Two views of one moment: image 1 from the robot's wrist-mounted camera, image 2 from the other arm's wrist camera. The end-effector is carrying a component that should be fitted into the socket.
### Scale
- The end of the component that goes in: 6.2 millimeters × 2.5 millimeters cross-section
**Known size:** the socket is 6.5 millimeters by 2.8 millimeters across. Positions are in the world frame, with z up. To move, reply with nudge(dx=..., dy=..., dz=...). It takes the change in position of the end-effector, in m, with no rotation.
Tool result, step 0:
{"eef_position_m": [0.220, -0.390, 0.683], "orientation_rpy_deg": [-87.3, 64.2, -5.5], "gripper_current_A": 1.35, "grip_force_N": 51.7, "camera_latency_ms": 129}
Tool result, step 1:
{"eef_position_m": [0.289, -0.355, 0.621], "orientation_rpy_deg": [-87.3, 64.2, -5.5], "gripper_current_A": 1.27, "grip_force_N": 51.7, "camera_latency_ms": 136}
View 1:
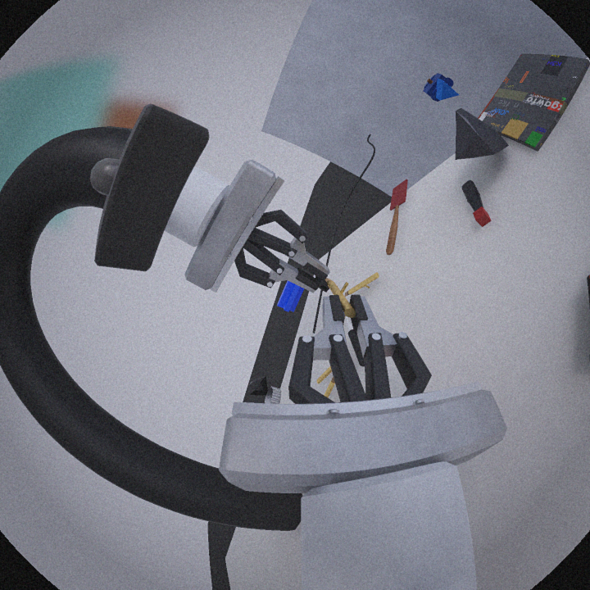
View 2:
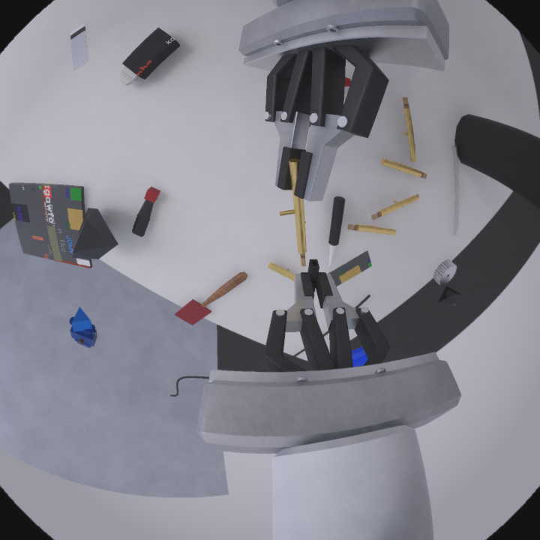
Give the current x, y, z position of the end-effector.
[0.289, -0.355, 0.621]

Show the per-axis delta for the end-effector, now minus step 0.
[0.069, 0.035, -0.062]
